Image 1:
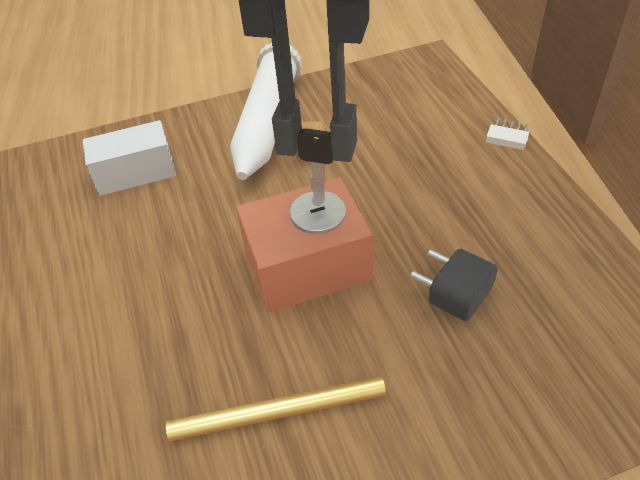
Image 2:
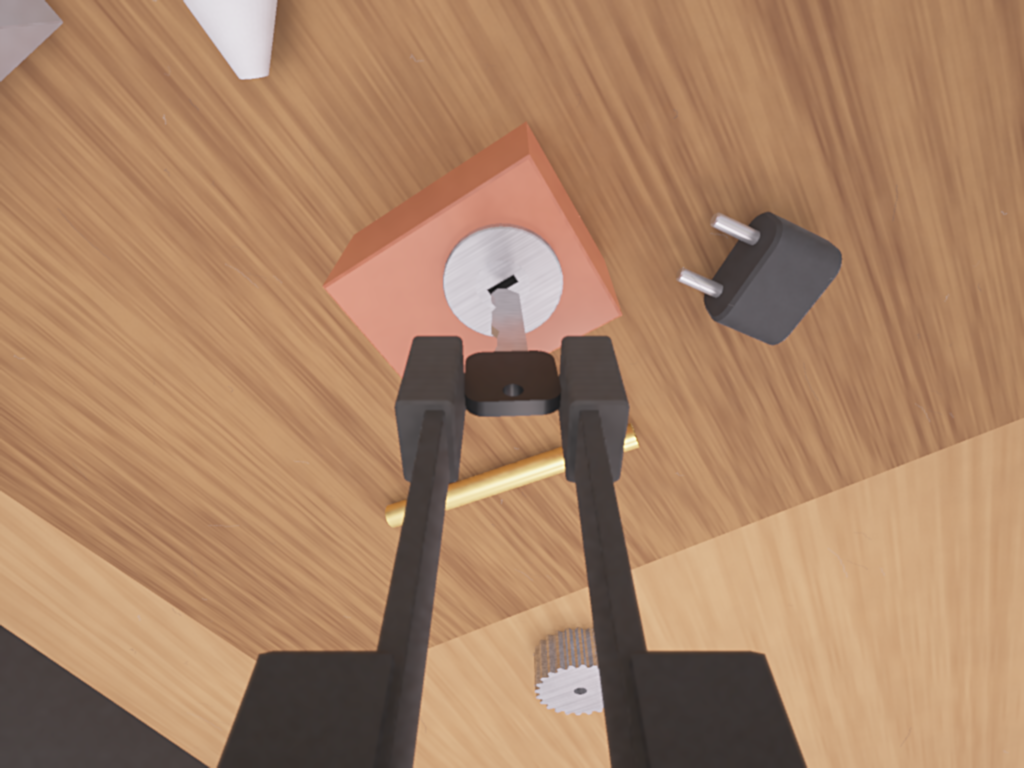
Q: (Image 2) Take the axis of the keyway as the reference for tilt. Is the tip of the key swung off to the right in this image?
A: No.

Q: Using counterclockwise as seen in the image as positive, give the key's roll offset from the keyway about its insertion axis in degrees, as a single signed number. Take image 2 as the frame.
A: -32

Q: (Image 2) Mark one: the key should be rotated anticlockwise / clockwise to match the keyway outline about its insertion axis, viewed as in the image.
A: anticlockwise
